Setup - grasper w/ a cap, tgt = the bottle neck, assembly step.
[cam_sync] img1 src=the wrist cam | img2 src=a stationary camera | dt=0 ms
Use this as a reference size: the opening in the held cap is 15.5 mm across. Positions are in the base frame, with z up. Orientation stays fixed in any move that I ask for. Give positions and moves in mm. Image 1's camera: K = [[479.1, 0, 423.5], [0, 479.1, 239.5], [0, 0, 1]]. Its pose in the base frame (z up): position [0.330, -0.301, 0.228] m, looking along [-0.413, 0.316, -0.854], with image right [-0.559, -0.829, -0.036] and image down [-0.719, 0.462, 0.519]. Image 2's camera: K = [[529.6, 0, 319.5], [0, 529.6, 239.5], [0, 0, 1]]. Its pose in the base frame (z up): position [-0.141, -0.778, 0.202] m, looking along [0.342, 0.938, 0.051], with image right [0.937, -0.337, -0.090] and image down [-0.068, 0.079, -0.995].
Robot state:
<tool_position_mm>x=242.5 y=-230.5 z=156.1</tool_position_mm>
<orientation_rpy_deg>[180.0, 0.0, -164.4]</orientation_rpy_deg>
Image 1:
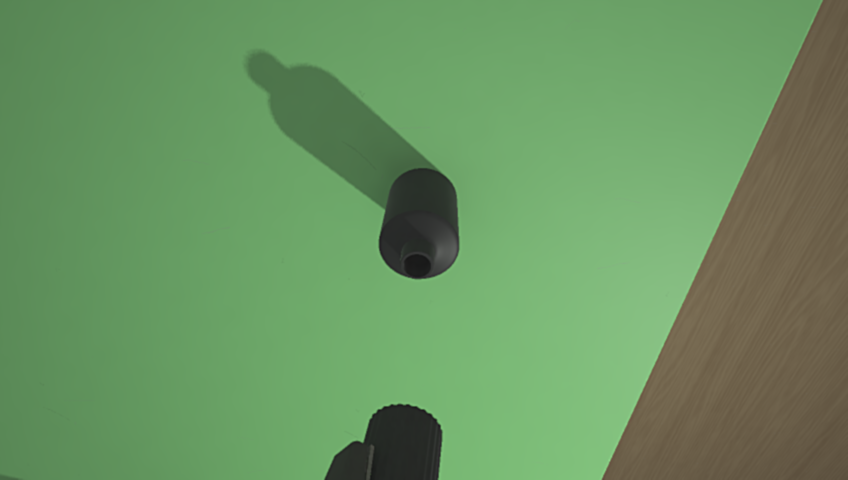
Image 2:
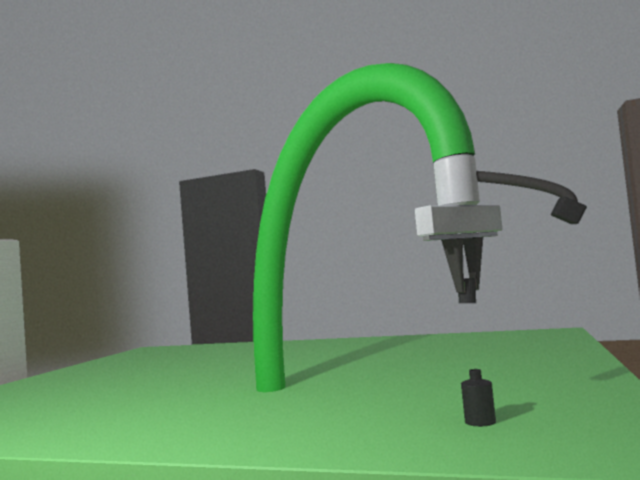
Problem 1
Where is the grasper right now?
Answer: x=242.5 y=-230.5 z=156.1
